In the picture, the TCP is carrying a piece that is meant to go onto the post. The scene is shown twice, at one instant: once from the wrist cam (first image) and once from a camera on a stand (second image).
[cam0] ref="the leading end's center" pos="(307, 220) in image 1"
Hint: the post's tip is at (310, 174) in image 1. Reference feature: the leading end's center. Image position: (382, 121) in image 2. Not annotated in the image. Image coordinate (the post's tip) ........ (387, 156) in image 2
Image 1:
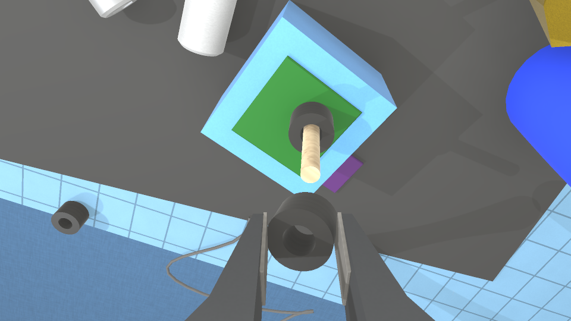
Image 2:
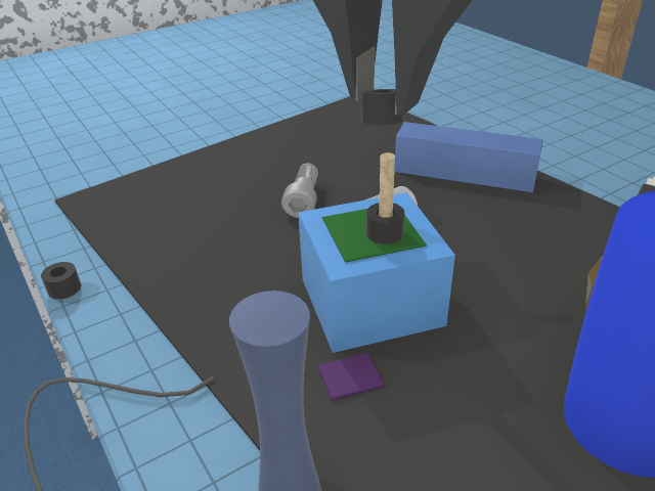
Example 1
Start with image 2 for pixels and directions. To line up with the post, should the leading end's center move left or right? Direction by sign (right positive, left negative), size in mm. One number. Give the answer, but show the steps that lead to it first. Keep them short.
Leading end at (382, 121), post at (387, 156)
Gap along the axis ≈ 21.1 mm
Pushed straight on, it lands at (381, 159)
Its miss has a component of 5.9 px left
Scale that way ≈ 1.97 px/mm
Offset = 5.9 / 1.97 = 3.0 mm
So: 3.0

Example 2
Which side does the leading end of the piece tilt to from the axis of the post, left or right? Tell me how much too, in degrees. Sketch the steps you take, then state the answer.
Leading end at (382, 121)
10 mm back along its center line: (382, 100)
If it were straight, that would be at (383, 102)
The difference has a component of 0.7 px left
At about 2.09 px/mm, that's 0.7 / 2.09 = 0.3 mm
Its tail end leans asin(0.3 / 10) = 2° that way, so its leading end points right
So: Right, 2°

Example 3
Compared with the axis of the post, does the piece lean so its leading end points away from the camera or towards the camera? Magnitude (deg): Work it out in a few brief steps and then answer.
If it were straight, the piece would be seen about 65° from end-on
It's seen about 81° from end-on
Its tail end leans 81 - 65 = 16° away from the camera, so its leading end points towards the camera
So: Towards, 16°

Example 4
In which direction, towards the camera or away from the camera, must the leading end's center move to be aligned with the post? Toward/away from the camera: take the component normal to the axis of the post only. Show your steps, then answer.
Image 2: leading end at (382, 121), post at (387, 156)
Image 1: leading end at (307, 220), post at (310, 174)
Let g be the gap along the axis, d the offset away from image 2's camera, and s the offset to the right in image 2
s ≈ -3.0 mm
In image 2 it looks 16.7 mm out along the axis: 0.88 g + 0.47 d = 16.7
In image 1 it looks 15.4 mm out along the axis: 0.53 g - 0.73 d - 0.44 s = 15.4
Solving: g = 21.1 mm, d = -4.0 mm
So: Away
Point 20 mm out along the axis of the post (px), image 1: (309, 206)
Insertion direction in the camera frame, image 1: [0.07, -0.50, 0.87]
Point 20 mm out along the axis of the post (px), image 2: (389, 120)
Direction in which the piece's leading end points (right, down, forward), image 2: [0.03, 0.94, 0.34]
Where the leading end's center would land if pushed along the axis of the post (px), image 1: (308, 185)
